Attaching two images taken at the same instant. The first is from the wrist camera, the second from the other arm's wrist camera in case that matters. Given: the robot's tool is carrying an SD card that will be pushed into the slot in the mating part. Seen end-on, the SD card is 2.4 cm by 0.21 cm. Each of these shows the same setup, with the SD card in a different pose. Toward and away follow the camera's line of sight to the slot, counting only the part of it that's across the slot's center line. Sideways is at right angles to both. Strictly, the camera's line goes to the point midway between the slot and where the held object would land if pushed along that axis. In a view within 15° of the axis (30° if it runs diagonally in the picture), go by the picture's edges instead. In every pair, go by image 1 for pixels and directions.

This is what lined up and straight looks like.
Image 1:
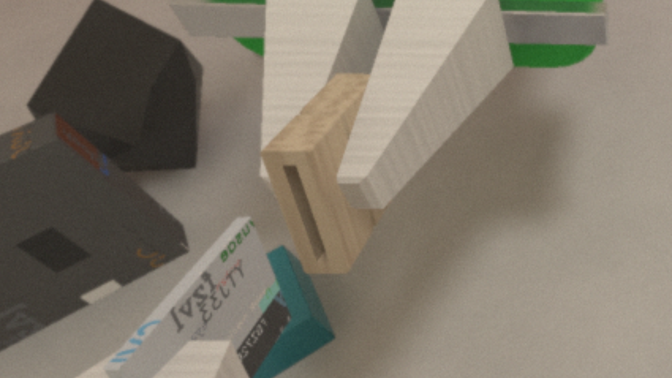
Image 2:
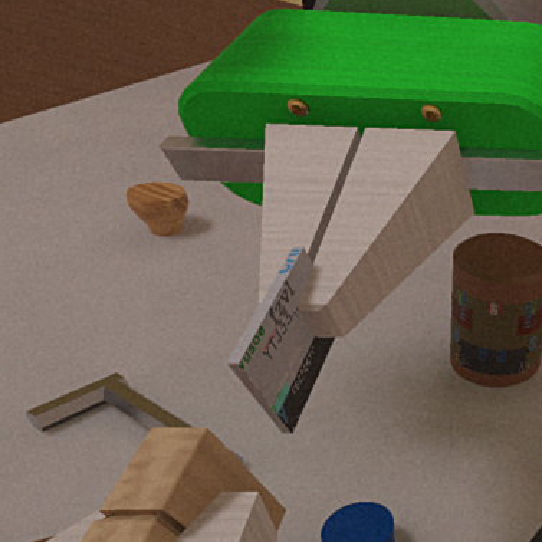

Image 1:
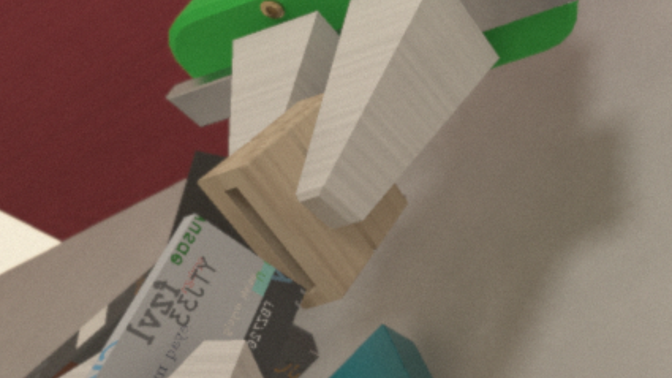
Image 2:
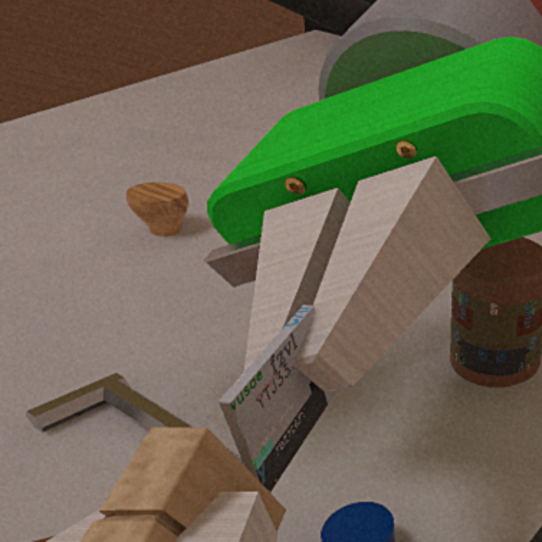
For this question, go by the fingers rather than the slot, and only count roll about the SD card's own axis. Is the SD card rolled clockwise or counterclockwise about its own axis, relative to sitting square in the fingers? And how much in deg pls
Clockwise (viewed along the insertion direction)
counterclockwise, 23°

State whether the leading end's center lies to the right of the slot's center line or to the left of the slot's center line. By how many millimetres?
left, 1.5 mm

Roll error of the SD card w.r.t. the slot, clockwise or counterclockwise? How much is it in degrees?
counterclockwise, 3°
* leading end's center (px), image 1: [250, 255]
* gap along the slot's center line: 3.8 mm

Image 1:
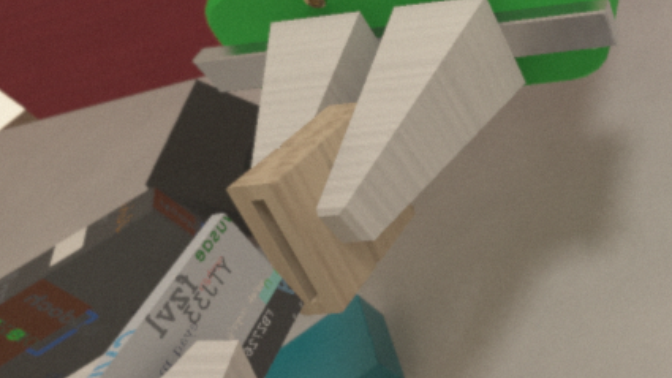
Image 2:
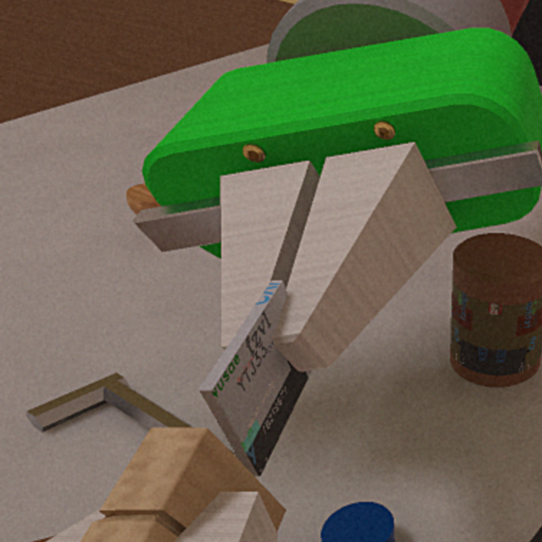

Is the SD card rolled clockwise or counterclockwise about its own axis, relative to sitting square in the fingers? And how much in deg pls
counterclockwise, 13°

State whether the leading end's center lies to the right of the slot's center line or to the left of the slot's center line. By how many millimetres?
left, 2.3 mm

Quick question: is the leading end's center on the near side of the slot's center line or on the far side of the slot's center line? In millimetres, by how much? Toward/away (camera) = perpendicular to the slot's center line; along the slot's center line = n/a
near side, 1.8 mm

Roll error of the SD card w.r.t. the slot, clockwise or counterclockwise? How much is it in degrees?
counterclockwise, 2°
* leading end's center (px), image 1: [261, 261]
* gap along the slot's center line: 5.8 mm
